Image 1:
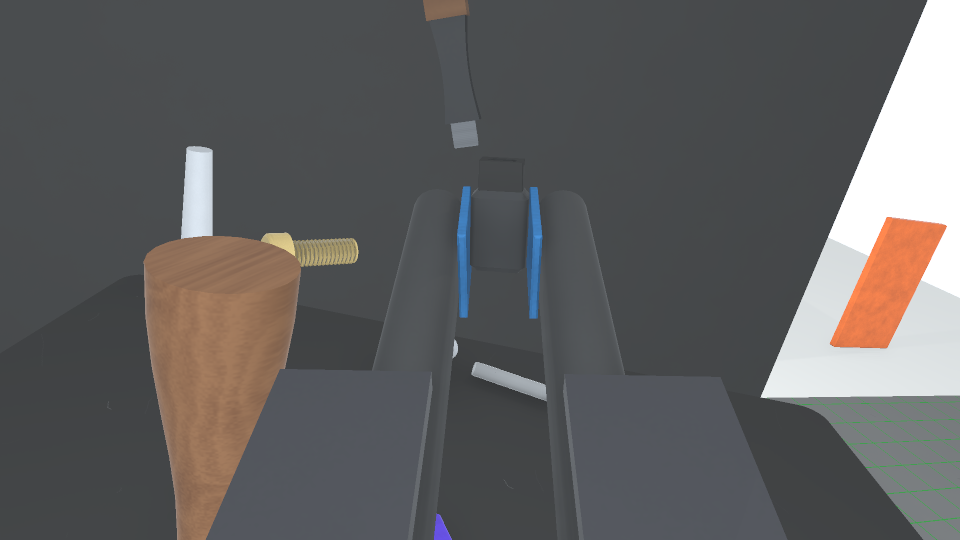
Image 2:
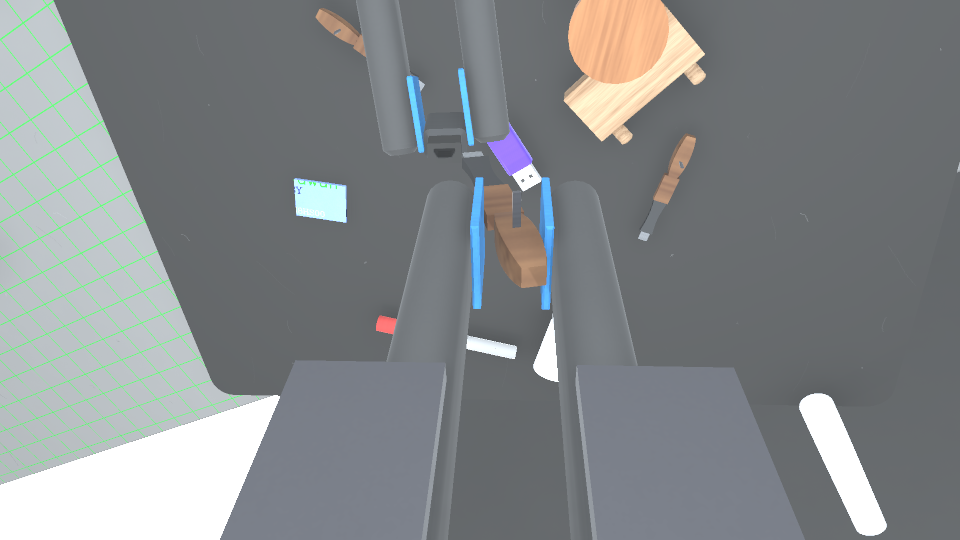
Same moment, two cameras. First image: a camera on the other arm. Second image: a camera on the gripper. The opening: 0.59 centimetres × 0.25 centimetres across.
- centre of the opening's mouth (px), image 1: (502, 159)
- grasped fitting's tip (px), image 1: (467, 146)
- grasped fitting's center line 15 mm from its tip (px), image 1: (456, 72)
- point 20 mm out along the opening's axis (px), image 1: (506, 59)
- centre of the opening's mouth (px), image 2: (444, 153)
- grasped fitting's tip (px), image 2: (471, 155)
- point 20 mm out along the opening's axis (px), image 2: (442, 182)
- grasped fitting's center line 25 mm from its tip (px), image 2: (490, 192)
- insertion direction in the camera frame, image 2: [-0.02, -0.52, 0.85]
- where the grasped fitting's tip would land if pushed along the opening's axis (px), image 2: (471, 152)
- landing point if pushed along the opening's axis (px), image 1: (466, 157)
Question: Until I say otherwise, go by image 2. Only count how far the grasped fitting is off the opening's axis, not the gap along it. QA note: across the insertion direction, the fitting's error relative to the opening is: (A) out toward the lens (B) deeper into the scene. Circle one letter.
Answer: A
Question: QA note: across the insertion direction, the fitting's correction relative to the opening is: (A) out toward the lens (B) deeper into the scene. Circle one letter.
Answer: B
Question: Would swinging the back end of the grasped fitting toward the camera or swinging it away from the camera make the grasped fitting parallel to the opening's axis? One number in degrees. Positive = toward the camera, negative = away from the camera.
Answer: -1
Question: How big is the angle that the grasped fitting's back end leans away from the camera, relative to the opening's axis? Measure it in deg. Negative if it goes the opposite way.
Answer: -1
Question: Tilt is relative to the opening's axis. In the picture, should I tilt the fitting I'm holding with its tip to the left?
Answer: No
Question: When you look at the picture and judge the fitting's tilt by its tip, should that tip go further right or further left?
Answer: The tip should go further right.
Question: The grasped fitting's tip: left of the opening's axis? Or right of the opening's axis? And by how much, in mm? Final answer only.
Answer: right, 7.5 mm
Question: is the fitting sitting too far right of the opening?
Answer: yes
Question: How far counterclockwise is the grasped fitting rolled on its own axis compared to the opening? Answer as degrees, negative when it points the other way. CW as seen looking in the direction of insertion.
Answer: 0
